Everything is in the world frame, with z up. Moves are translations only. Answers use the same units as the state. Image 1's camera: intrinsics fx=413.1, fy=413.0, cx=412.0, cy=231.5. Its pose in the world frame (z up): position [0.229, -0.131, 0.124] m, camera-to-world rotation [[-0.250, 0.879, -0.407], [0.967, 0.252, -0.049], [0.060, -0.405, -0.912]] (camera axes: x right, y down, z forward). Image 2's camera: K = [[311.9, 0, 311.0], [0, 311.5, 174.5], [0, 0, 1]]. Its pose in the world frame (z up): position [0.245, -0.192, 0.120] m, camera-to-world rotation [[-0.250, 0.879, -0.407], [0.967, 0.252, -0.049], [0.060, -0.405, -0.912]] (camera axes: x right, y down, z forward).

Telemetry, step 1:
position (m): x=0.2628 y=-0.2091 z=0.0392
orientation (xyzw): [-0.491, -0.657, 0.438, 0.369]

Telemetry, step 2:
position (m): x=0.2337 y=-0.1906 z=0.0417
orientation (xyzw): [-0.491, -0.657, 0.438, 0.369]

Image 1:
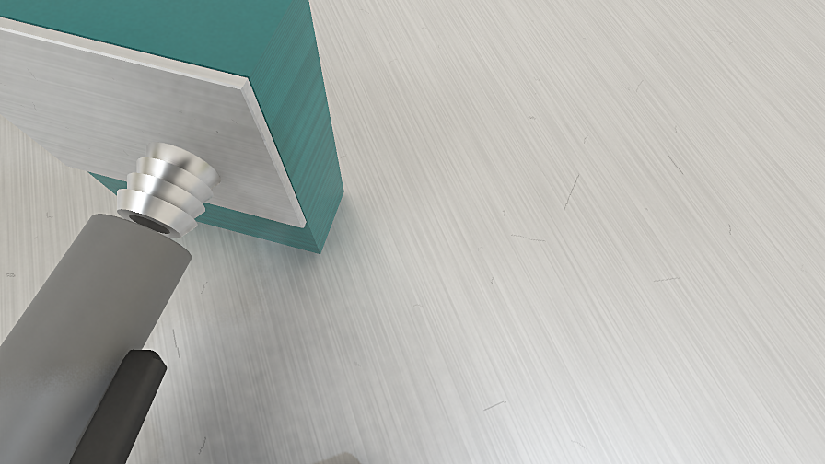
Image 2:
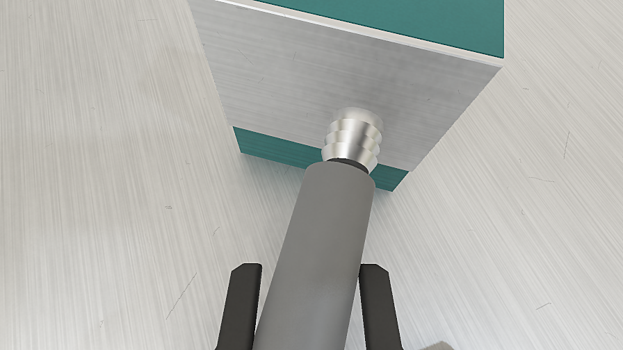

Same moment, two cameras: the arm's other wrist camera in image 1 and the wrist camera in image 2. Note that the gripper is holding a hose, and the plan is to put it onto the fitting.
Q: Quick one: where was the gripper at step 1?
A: x=0.2628 y=-0.2091 z=0.0392
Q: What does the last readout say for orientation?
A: [-0.491, -0.657, 0.438, 0.369]
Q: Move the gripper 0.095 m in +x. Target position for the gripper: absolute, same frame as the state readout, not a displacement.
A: x=0.3287 y=-0.1906 z=0.0417
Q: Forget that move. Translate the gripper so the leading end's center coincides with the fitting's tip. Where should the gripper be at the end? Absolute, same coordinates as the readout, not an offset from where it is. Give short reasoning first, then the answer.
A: Now at x=0.2337 y=-0.1906 z=0.0417
Move by x=-0.0025 y=0.0009 z=0.0019
x: 0.2337 - 0.0025 = 0.2312
y: -0.1906 + 0.0009 = -0.1897
z: 0.0417 + 0.0019 = 0.0436
Answer: x=0.2312 y=-0.1897 z=0.0436
